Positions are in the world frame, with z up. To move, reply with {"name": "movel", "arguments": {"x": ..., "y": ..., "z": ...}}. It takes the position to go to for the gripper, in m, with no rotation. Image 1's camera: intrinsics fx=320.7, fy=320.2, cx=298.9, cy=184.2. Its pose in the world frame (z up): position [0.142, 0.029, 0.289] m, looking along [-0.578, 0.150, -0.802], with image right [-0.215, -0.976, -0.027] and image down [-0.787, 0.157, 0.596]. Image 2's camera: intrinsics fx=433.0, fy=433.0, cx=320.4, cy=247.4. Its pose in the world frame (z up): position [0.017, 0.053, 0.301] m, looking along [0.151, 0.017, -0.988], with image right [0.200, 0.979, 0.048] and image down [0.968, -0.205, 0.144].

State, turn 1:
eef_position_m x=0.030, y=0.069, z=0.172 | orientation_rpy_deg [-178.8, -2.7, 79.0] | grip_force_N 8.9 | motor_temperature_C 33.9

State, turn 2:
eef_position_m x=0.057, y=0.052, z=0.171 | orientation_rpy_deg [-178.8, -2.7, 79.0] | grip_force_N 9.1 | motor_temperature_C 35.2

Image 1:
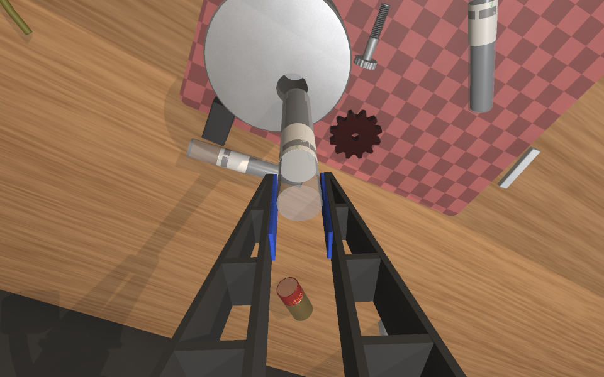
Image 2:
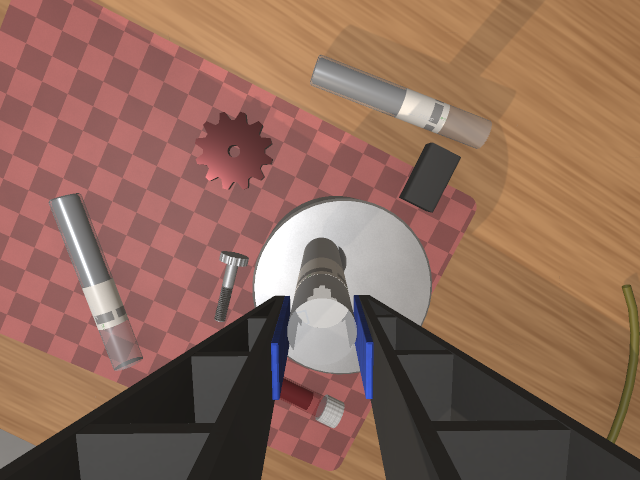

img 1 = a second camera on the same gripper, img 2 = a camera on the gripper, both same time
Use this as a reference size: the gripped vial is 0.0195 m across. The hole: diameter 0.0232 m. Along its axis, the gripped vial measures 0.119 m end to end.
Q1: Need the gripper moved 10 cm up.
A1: {"name": "movel", "arguments": {"x": 0.057, "y": 0.052, "z": 0.271}}
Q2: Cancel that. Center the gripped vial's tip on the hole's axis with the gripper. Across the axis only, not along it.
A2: {"name": "movel", "arguments": {"x": 0.063, "y": 0.054, "z": 0.171}}
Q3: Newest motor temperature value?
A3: 35.2 C
